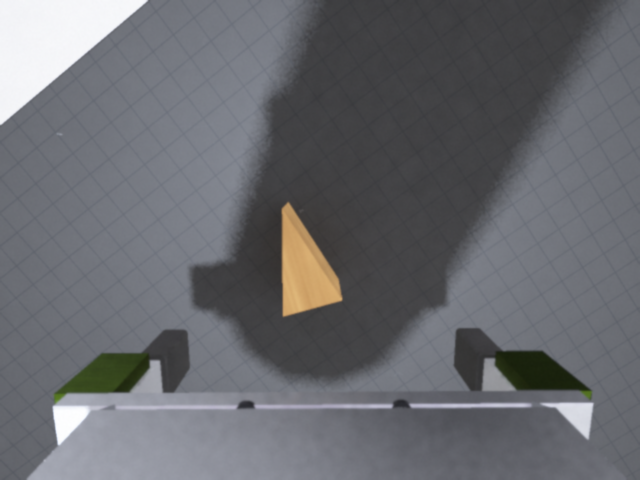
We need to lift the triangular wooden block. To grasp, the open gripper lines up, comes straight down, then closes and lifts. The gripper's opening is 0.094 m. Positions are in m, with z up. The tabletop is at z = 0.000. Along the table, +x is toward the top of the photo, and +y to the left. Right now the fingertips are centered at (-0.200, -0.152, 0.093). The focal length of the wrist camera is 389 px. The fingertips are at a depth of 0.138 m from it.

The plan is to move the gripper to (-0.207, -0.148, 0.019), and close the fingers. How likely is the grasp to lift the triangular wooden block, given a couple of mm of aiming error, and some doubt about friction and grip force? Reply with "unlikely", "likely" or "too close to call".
too close to call
